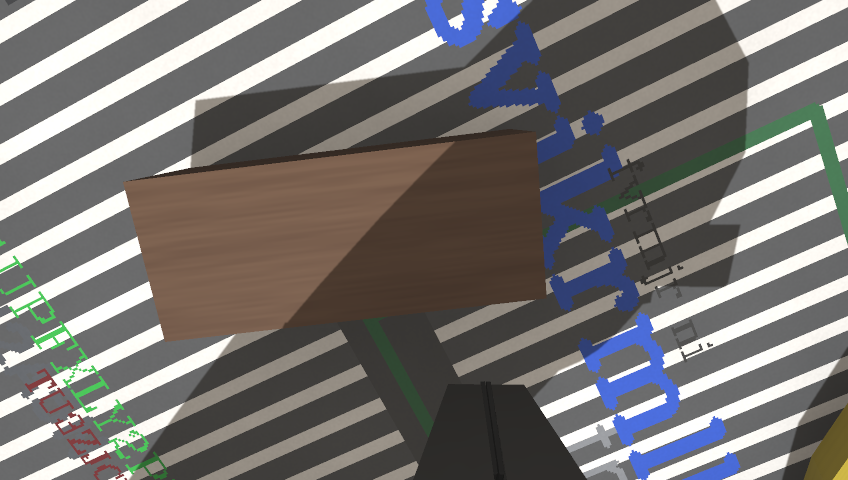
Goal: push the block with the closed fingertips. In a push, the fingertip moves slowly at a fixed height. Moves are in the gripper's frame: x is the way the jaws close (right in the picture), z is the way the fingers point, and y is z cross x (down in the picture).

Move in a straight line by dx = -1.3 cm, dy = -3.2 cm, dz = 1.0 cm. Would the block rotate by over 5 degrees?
Yes

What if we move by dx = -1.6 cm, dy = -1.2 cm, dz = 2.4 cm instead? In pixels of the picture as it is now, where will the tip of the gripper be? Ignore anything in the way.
(409, 282)
